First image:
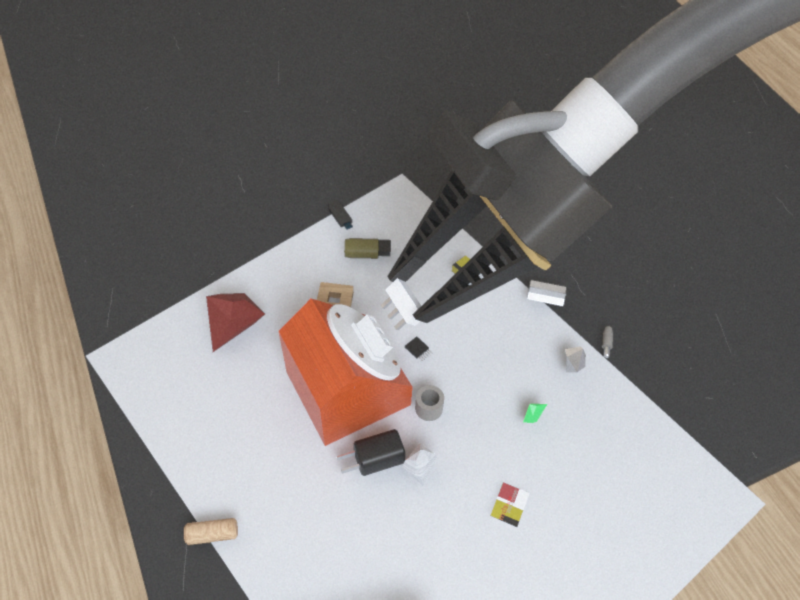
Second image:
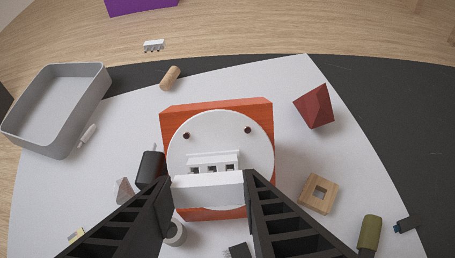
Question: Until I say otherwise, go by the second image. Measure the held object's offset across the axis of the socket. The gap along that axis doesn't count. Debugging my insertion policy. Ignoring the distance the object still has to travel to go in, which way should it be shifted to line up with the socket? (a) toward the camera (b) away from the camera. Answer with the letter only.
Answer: b
